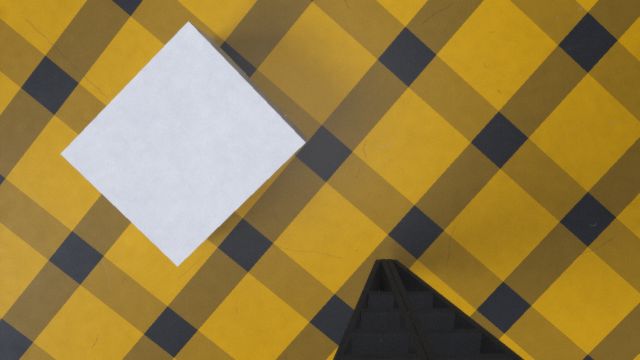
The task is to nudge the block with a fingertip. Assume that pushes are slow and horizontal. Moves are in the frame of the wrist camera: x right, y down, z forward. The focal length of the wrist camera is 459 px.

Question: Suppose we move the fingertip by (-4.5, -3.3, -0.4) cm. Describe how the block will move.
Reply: It slides along with almost no turn.
